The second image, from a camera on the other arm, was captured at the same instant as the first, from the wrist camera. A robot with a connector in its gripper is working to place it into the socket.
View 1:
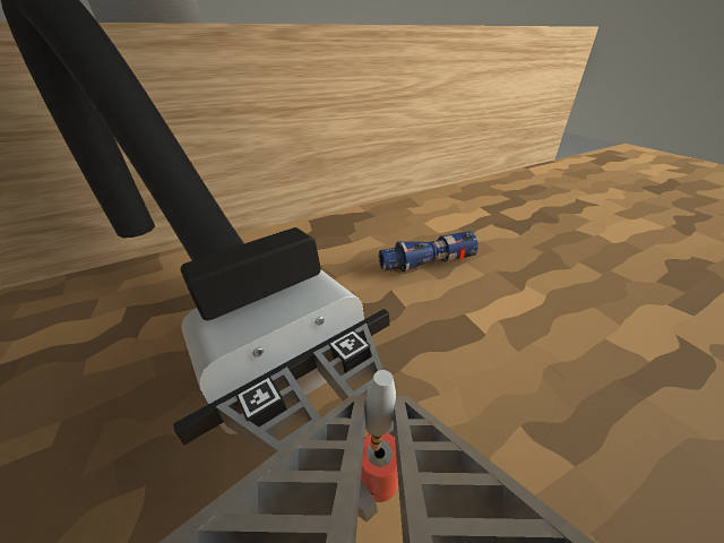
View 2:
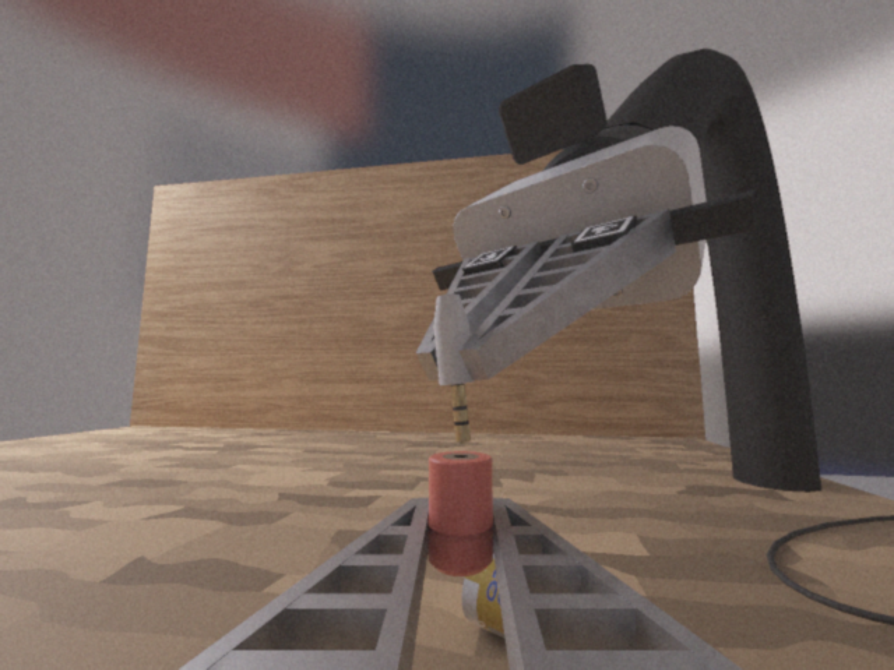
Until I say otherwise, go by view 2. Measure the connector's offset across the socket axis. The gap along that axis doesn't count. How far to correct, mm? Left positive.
1 mm
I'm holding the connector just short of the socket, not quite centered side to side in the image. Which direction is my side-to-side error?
Rightward.
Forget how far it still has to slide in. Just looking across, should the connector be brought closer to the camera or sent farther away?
farther away
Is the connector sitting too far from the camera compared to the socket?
No
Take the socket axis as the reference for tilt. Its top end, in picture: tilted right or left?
left
